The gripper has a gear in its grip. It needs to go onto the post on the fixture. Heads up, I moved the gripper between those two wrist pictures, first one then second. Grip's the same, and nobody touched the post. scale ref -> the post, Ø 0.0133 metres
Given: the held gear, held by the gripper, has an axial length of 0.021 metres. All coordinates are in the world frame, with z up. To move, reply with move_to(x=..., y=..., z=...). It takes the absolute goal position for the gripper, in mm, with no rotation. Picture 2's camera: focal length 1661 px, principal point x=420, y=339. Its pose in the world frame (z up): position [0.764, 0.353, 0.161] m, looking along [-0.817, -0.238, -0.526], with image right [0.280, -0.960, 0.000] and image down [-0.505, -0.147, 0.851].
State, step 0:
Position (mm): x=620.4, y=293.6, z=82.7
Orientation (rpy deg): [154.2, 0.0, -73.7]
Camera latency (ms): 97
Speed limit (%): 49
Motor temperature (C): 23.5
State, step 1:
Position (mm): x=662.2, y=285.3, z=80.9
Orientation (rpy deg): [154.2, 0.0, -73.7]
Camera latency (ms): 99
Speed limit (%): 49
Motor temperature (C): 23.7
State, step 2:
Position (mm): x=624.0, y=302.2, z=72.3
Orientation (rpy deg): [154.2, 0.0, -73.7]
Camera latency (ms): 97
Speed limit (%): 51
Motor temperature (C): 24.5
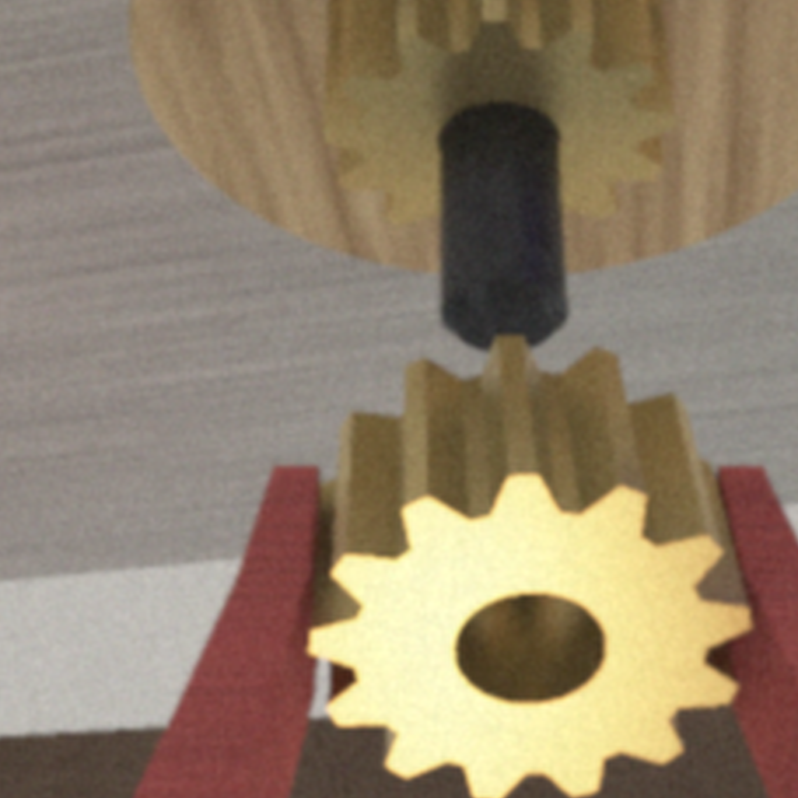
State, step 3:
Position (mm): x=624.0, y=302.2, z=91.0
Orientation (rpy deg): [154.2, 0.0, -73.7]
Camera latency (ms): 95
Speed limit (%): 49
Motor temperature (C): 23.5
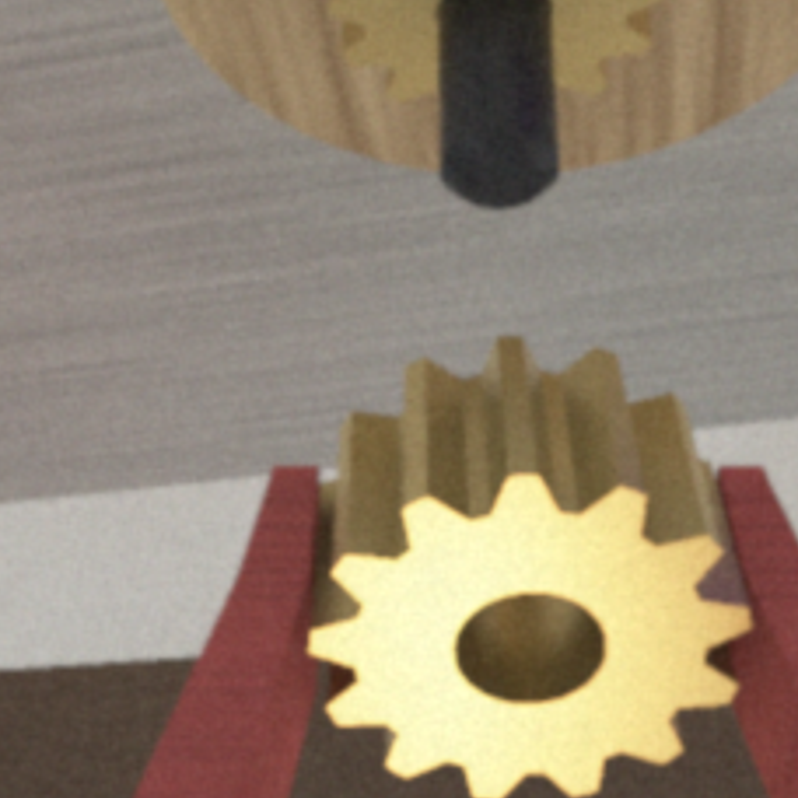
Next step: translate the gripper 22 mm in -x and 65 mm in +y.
move_to(x=602.0, y=367.2, z=91.0)

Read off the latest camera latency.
95 ms
